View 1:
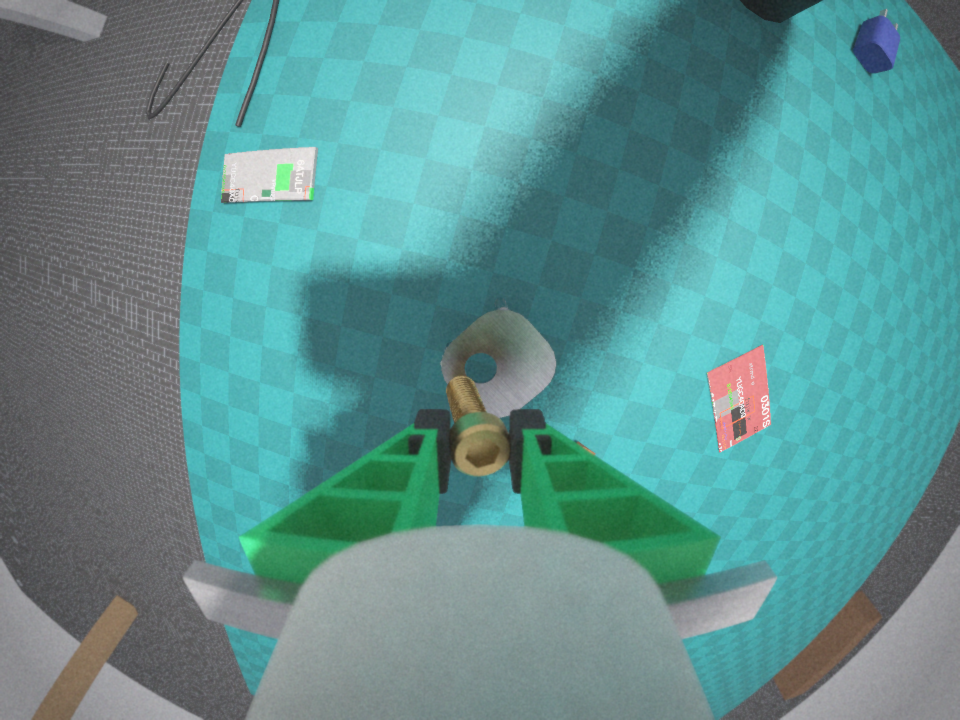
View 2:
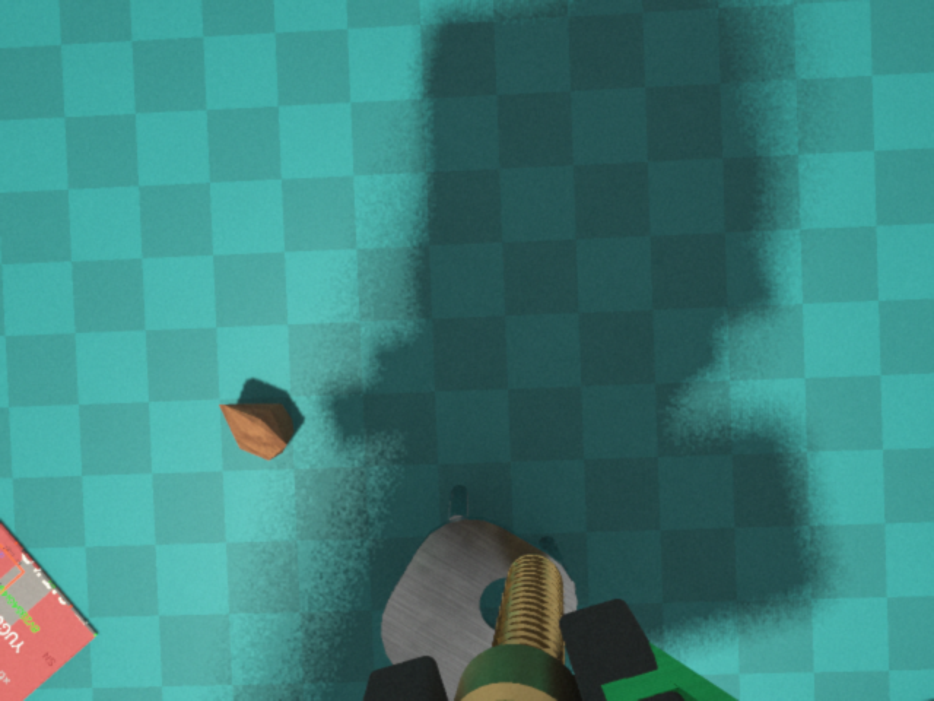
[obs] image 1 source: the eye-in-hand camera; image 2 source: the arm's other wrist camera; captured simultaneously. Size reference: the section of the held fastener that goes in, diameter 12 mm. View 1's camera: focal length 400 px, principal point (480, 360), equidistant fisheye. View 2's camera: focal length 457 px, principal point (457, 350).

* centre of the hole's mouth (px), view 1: (480, 368)
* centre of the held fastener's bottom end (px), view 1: (460, 389)
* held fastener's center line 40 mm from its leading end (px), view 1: (480, 445)
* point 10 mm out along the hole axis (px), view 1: (480, 377)
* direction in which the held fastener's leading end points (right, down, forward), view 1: [-0.19, -0.36, 0.91]
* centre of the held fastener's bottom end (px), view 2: (534, 580)
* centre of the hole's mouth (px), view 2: (507, 605)
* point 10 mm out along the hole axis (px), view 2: (511, 633)
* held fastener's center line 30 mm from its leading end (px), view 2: (524, 681)
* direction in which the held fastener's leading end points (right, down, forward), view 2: [0.22, -0.02, 0.98]
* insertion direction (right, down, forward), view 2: [0.02, -0.01, 1.00]
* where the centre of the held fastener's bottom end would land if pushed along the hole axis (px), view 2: (531, 568)
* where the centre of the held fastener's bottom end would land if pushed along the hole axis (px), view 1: (461, 383)

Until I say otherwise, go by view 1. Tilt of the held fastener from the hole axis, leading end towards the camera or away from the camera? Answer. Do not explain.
towards

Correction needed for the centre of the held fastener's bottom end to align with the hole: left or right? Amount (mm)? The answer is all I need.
right, 7.3 mm

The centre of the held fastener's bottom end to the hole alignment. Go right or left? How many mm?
right, 7.3 mm

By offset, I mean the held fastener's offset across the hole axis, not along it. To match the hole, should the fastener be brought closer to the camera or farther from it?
Closer

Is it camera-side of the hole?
No.

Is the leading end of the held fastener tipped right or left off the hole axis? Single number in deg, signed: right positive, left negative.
-11

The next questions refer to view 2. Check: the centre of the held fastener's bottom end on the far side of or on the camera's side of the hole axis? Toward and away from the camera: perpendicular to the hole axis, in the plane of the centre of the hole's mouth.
camera's side

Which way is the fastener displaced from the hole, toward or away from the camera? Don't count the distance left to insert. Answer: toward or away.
toward
